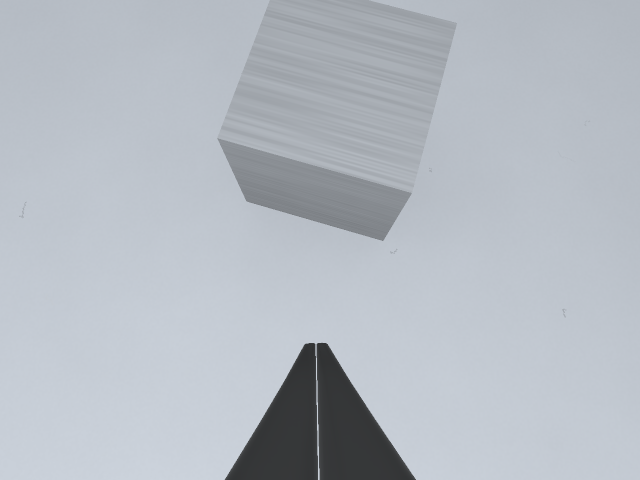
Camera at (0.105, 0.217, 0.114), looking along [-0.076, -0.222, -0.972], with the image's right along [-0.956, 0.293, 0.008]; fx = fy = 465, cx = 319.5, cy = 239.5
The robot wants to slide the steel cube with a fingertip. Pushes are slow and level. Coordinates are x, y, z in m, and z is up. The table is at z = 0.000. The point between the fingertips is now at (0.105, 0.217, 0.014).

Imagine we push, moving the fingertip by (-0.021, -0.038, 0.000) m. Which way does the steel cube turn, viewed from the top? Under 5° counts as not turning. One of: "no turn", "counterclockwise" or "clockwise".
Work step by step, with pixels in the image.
The push goes from (316, 354) to (354, 165).
In the image, it goes mostly up.
The center of mass is at (337, 124). Projected to the push's height, it's at (336, 133).
The push's line passes right of the center of mass.
Pushing up, right of the center of mass, turns it counterclockwise.
Answer: counterclockwise

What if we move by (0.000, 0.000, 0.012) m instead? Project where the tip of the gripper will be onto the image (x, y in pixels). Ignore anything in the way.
(316, 354)

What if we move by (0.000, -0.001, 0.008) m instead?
(315, 350)

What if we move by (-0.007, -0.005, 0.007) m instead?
(341, 320)
